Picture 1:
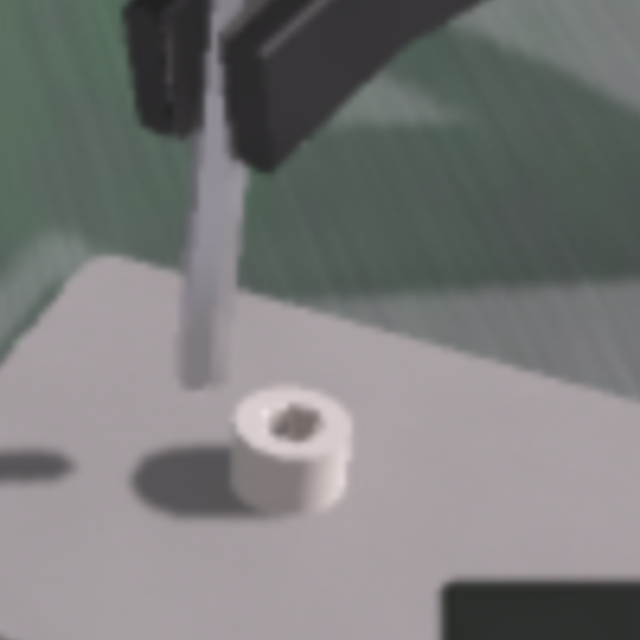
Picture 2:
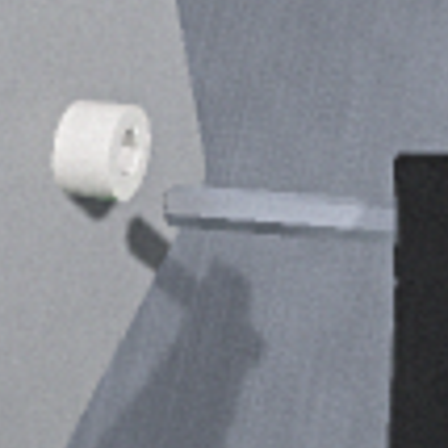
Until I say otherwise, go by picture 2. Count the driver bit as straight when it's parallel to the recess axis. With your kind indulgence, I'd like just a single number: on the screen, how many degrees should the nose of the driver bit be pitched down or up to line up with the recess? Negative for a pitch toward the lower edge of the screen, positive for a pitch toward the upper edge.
+2.2°

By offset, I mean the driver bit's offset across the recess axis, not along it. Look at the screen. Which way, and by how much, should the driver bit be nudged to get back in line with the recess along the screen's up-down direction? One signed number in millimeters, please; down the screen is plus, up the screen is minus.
-6.0 mm

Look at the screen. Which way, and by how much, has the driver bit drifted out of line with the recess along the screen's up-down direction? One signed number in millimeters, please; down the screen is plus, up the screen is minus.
+6.0 mm

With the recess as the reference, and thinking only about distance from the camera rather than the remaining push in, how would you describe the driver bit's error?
Further from the camera than the target
